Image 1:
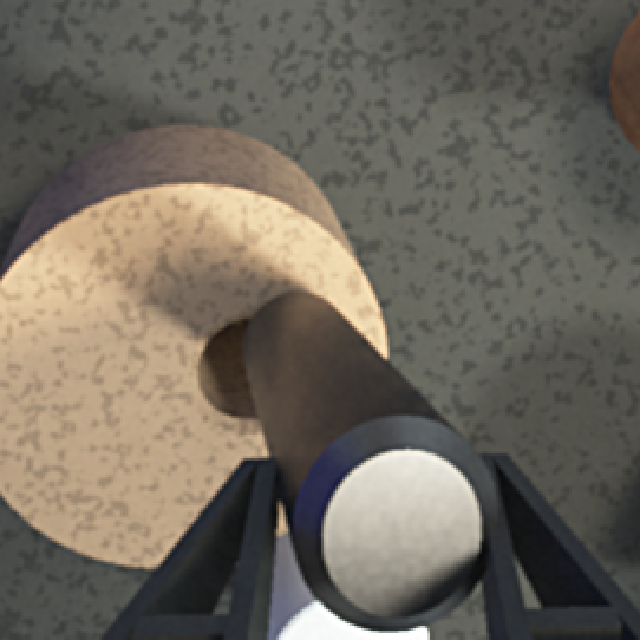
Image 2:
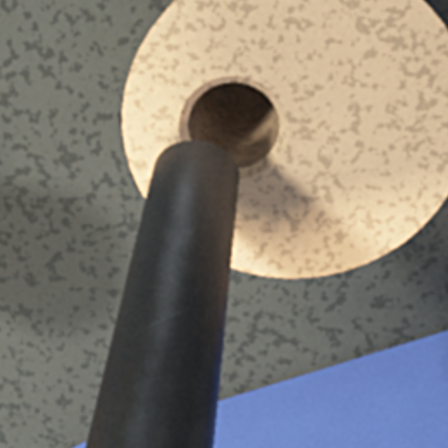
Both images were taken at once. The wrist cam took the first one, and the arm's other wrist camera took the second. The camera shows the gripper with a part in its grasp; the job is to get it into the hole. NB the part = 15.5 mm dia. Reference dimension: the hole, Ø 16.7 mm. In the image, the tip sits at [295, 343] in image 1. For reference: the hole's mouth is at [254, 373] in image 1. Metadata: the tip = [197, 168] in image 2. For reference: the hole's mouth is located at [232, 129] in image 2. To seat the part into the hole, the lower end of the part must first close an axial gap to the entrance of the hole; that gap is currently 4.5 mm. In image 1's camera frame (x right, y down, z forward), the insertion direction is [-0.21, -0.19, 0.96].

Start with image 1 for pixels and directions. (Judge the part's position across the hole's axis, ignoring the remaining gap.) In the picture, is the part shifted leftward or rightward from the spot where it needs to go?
It's shifted rightward.
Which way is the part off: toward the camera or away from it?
Toward the camera, 5.2 mm.
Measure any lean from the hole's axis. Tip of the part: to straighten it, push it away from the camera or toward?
Toward
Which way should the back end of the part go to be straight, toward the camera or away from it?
Away from the camera, by 16°.
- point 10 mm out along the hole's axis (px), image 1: [260, 407]
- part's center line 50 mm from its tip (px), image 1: [349, 438]
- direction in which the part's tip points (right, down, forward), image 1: [-0.19, 0.08, 0.98]
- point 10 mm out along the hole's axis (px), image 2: [228, 149]
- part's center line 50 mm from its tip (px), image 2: [156, 409]
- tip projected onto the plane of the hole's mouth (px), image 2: [199, 159]
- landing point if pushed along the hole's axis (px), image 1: [292, 330]
